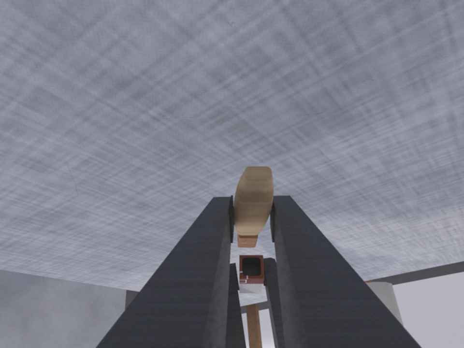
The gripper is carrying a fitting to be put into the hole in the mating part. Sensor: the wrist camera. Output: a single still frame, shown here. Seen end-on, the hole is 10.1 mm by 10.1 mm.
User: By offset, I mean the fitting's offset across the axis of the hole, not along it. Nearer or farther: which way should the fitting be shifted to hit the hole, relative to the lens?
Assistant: Nearer

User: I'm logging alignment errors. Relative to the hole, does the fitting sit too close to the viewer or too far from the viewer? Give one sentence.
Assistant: It sits too far from the viewer.

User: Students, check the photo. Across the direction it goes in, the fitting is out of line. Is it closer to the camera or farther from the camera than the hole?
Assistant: Farther

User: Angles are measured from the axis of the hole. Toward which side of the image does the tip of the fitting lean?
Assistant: Left

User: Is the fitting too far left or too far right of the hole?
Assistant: left

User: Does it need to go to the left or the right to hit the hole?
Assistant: right

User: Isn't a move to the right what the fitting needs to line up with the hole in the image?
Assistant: Yes
